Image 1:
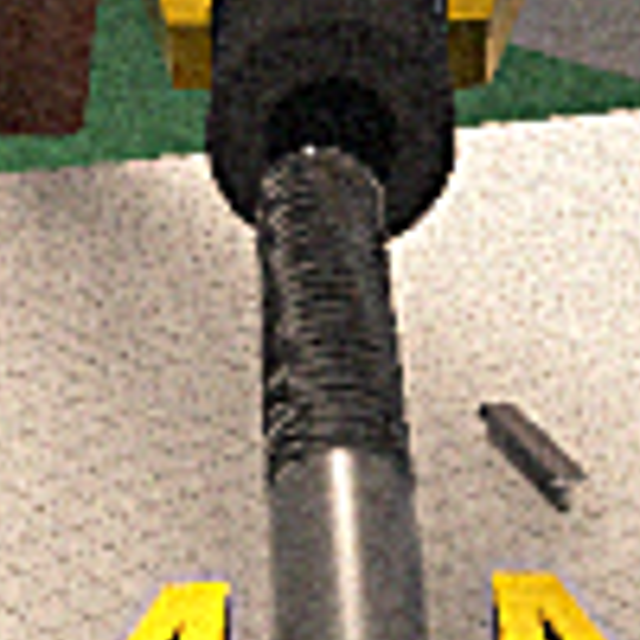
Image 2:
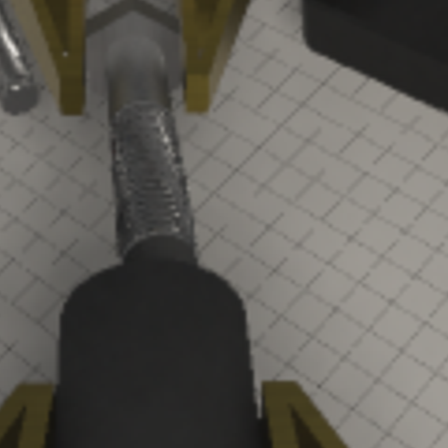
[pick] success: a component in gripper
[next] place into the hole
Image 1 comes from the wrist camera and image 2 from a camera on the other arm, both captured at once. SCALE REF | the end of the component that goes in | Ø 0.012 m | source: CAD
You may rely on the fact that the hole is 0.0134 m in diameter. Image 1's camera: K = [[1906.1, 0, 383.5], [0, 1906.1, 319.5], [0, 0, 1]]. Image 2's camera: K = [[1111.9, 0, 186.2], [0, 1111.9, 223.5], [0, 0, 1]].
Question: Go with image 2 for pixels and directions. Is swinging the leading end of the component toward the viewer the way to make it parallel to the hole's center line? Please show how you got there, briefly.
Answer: Leading end at (159, 265)
50 mm back along its center line: (140, 107)
If it were straight, that would be at (150, 61)
The difference has a component of 42.4 px away from the viewer
At about 4.53 px/mm, that's 42.4 / 4.53 = 9.4 mm
Its rear end leans asin(9.4 / 50) = 11° that way, so its leading end points toward the viewer
So: No

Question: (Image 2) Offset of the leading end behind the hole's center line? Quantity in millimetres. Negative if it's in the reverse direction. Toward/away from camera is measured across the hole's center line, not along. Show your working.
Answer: Image 2: leading end at (159, 265), hole at (153, 322)
Image 1: leading end at (318, 199), hole at (331, 141)
Let g be the gap along the axis, d the offset away from image 2's camera, and s the offset to the right in image 2
s ≈ 1.3 mm
In image 2 it looks 8.0 mm out along the axis: 0.75 g - 0.66 d = 8.0
In image 1 it looks 5.3 mm out along the axis: 0.38 g + 0.92 d - 0.01 s = 5.3
Solving: g = 11.6 mm, d = 1.0 mm
So: 1.0

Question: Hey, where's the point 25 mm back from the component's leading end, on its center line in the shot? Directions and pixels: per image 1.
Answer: (331, 371)

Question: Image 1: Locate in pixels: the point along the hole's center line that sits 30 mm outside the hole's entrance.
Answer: (333, 278)

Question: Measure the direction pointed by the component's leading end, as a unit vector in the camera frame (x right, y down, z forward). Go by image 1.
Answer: [-0.07, -0.62, 0.78]

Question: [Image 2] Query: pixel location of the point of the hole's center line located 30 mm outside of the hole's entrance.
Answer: (147, 175)

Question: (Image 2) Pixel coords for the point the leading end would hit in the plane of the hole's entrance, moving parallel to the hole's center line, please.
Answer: (162, 326)

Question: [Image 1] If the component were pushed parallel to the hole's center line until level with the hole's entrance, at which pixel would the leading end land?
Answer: (318, 151)

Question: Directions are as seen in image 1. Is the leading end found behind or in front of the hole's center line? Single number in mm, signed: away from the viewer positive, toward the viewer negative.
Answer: 1.0

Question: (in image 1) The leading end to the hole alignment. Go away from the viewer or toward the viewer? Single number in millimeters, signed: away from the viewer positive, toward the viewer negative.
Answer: -1.0
